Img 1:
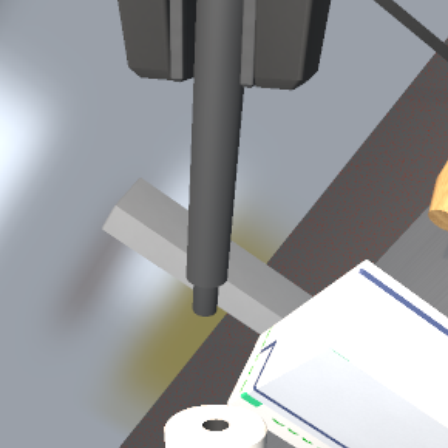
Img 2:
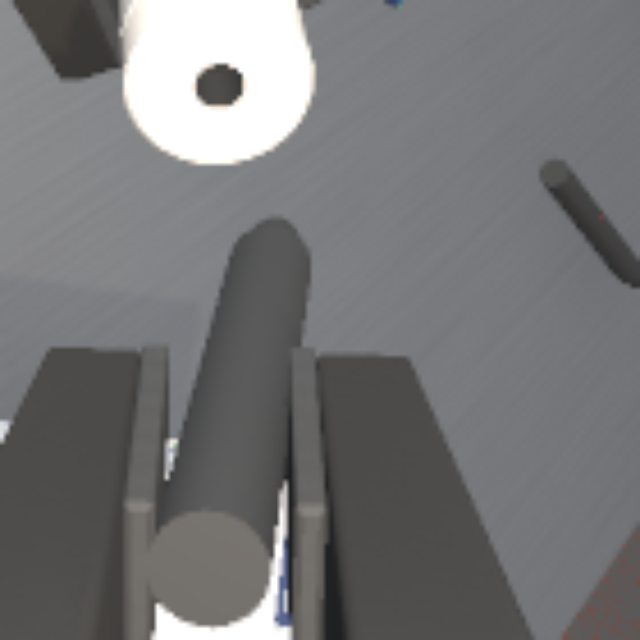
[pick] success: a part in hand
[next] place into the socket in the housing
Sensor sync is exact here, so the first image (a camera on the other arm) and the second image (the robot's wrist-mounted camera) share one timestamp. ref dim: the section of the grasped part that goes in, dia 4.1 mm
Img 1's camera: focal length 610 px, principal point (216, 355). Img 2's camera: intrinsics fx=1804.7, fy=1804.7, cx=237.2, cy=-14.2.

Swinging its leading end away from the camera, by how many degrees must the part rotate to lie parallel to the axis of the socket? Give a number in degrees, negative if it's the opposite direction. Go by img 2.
-18

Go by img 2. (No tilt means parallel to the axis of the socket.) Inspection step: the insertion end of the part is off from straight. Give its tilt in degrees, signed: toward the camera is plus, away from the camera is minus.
-18°

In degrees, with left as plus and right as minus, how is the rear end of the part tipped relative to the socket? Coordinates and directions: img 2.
+7°

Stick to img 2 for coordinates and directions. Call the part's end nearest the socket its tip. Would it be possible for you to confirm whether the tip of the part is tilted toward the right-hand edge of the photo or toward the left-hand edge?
It is tilted toward the right-hand edge.
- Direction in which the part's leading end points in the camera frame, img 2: [0.08, -0.17, 0.98]
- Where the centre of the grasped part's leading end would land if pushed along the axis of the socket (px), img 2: (253, 120)
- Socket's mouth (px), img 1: (215, 425)
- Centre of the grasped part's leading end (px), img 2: (275, 239)
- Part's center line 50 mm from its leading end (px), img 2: (219, 517)
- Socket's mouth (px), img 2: (219, 86)
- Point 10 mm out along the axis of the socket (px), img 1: (215, 370)
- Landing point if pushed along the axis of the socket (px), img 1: (205, 413)
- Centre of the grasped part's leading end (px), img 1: (204, 309)

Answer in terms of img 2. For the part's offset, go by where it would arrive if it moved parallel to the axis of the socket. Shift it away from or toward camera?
Toward
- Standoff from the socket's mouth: 19.1 mm
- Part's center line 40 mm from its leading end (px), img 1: (221, 49)

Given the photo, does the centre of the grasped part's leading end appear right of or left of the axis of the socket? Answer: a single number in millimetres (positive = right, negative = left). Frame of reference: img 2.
2.5
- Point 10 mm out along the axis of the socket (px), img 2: (228, 144)

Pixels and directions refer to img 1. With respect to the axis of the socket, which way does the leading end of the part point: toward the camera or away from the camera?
Away

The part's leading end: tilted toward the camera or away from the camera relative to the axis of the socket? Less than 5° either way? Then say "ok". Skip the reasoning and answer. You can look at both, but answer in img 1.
Away
